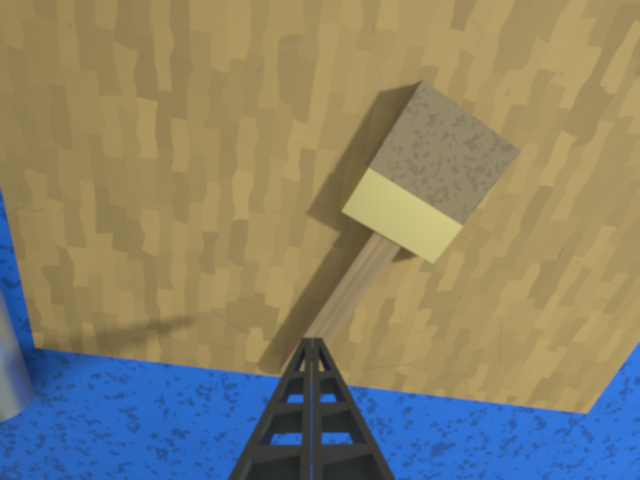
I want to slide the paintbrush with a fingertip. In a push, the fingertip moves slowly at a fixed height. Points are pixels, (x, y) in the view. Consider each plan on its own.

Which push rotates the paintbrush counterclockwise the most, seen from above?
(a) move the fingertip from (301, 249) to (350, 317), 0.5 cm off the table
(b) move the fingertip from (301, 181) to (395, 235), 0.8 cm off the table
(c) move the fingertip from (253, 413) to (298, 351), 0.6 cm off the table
(a)

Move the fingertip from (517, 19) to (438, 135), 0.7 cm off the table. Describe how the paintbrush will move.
It slides along with almost no turn.

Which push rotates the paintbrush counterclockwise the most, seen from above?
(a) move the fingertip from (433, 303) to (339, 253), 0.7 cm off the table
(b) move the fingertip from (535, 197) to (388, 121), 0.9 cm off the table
(b)
